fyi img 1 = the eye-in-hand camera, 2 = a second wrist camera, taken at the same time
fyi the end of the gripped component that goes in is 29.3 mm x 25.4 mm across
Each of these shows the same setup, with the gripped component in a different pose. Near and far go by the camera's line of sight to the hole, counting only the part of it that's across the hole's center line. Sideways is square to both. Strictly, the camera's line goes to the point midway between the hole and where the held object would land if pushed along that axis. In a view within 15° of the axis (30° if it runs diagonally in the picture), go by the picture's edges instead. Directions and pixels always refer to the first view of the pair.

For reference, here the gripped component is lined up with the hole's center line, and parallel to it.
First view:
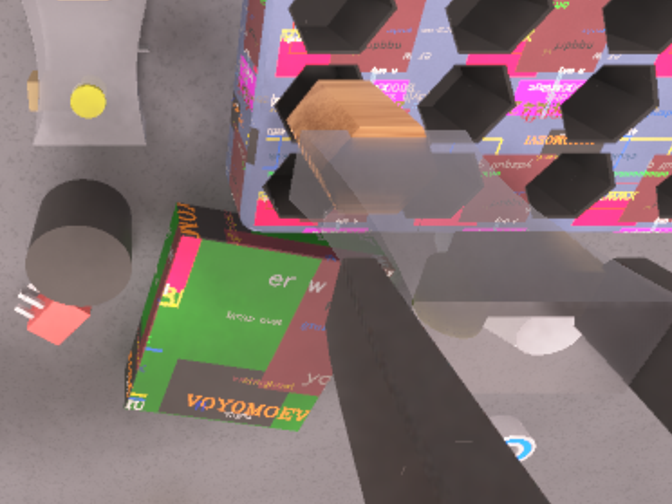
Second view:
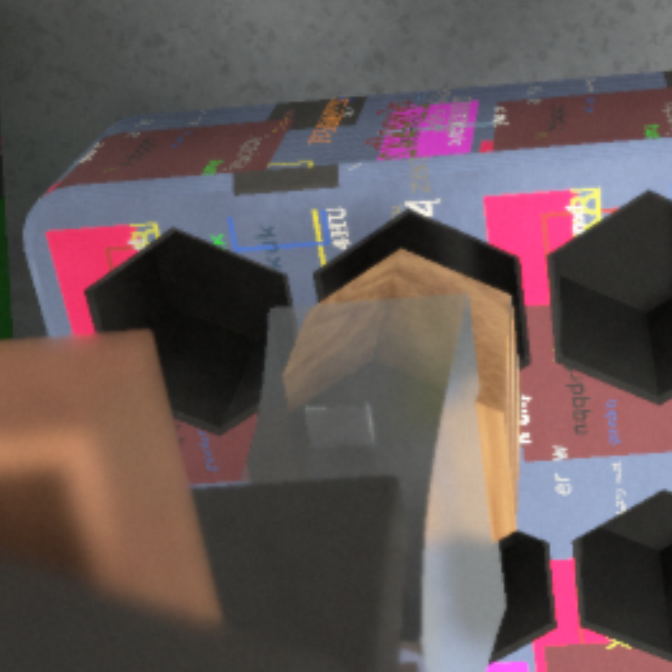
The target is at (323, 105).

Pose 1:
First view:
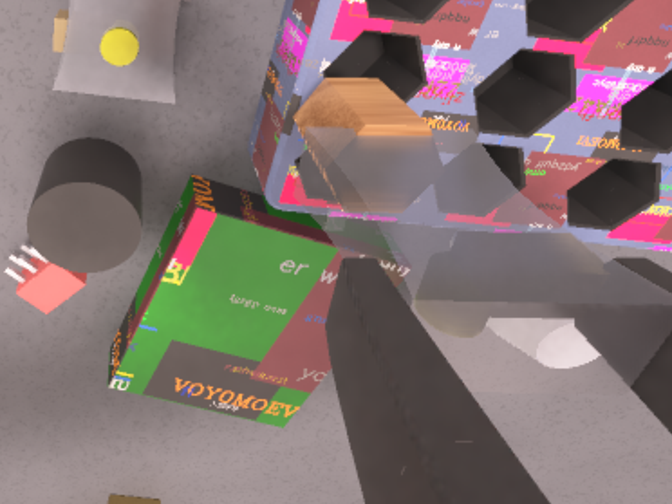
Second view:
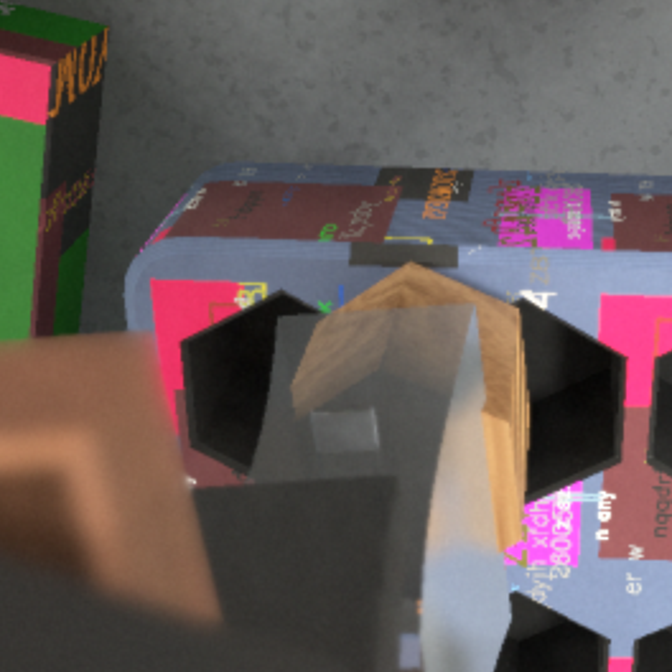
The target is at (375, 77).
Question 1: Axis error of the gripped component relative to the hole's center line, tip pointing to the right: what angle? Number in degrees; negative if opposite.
0

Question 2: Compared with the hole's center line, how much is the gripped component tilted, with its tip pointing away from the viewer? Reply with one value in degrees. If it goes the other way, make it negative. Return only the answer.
0

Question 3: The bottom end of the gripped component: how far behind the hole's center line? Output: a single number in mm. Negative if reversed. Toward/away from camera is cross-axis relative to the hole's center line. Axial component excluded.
1.6

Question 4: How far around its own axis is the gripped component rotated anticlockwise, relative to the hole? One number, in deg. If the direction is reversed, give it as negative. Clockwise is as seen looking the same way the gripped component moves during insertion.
6
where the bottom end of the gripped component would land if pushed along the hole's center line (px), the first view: (338, 112)

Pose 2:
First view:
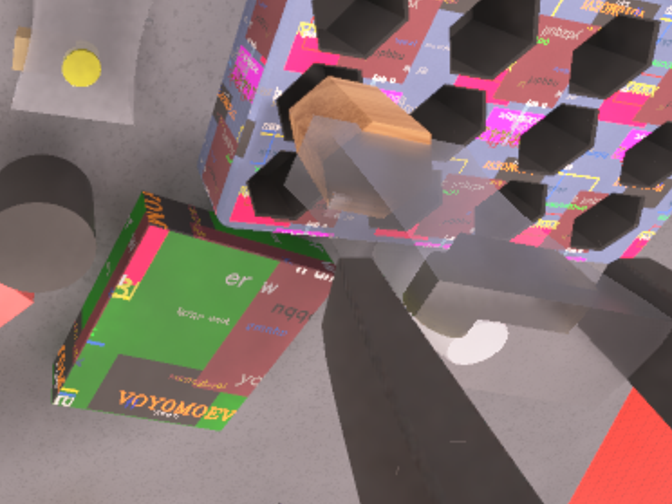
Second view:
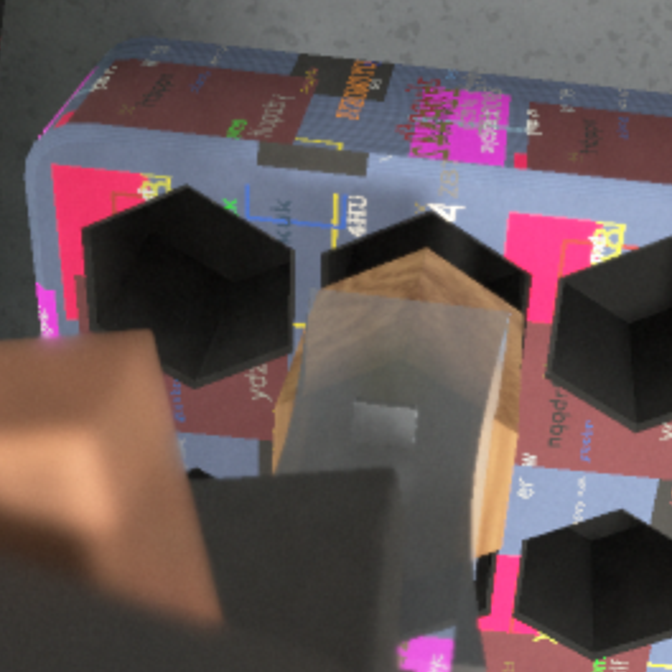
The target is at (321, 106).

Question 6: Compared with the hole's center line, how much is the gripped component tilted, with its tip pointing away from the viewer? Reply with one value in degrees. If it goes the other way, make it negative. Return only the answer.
5

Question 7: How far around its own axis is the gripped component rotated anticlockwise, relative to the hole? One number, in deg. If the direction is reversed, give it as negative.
-1
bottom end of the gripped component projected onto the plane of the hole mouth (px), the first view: (321, 106)

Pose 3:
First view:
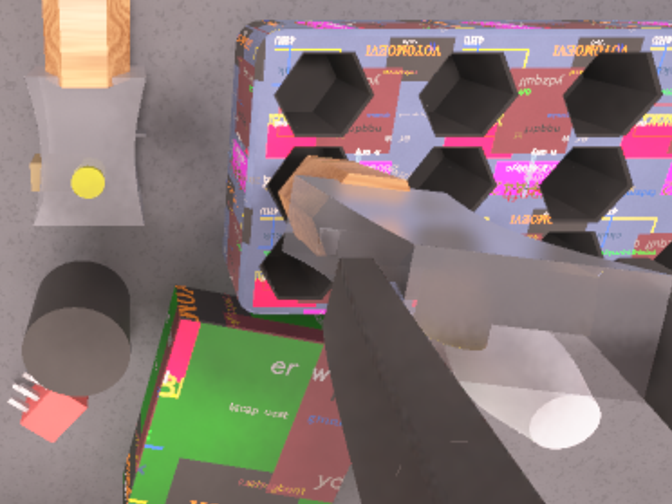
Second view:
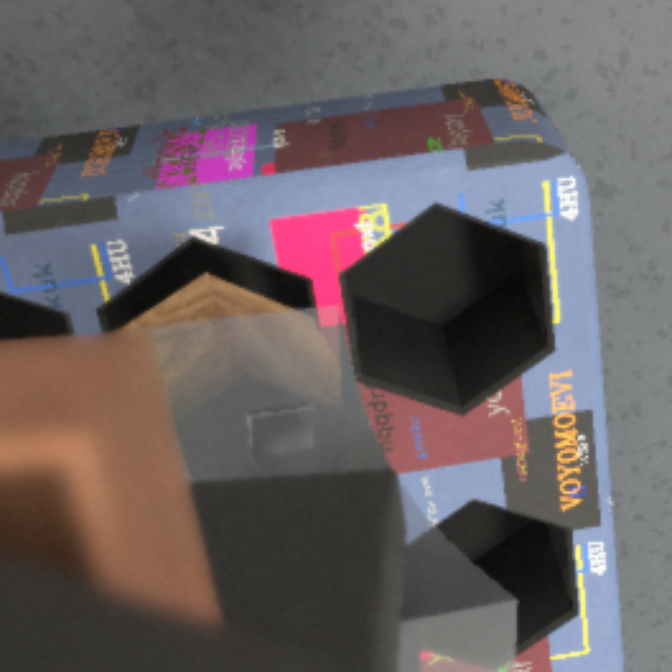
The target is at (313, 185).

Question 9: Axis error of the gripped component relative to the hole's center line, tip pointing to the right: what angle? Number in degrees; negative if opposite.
-8

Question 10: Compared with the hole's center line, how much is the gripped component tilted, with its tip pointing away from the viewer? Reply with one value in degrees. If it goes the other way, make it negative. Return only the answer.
8

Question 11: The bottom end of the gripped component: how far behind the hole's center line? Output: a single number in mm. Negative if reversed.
0.1

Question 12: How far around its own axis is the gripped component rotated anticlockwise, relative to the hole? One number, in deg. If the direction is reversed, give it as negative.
-7
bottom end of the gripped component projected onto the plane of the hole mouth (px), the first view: (313, 186)

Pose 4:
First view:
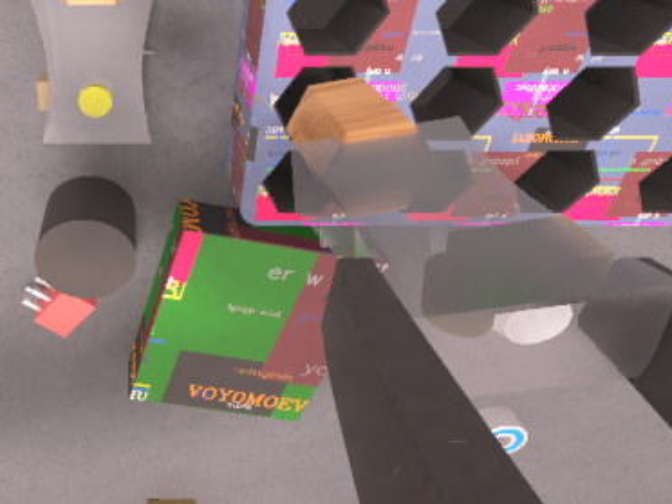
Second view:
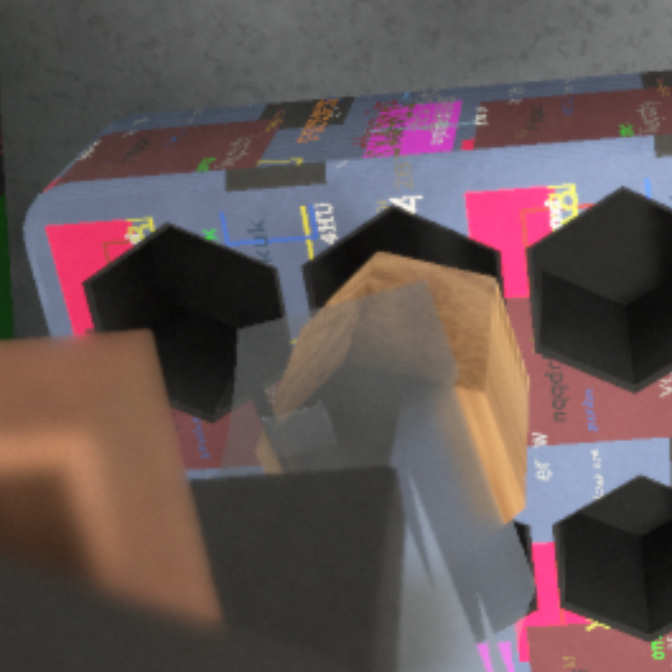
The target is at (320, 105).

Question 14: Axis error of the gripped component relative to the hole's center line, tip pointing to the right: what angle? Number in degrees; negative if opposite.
0

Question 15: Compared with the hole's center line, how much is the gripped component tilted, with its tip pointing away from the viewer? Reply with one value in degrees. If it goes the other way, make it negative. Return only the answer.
0

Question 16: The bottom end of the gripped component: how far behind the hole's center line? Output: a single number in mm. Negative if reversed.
-3.6

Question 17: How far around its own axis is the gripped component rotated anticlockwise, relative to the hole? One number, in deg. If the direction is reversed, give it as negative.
11
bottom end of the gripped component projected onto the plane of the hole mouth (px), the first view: (315, 96)

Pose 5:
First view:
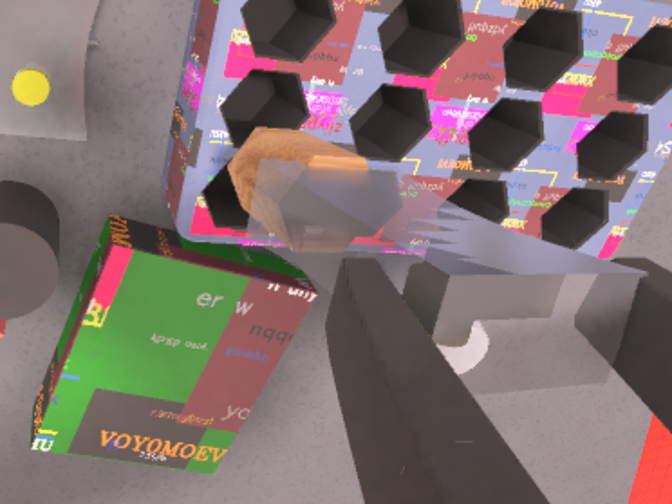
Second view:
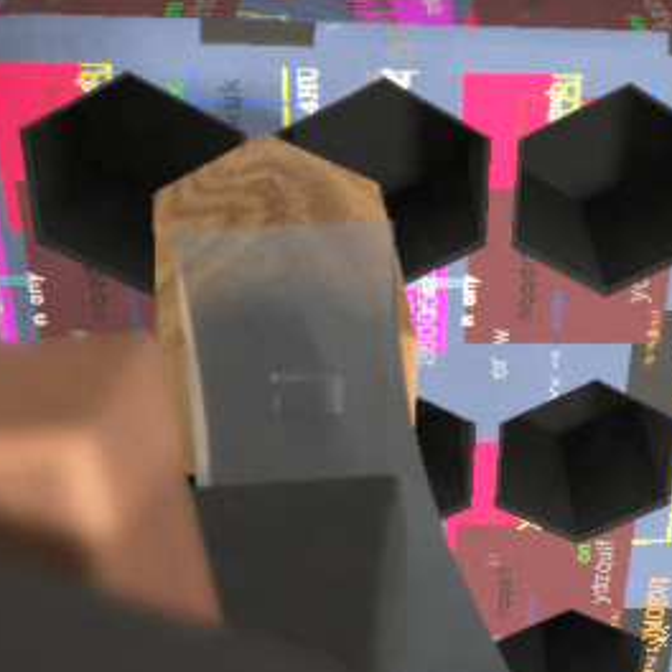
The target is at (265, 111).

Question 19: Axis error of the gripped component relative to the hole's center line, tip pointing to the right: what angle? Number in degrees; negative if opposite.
-10

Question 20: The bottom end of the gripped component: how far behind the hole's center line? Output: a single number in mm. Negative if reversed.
7.3

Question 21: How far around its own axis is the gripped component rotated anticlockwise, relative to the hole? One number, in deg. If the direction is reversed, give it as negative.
0
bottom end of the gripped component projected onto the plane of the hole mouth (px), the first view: (253, 149)
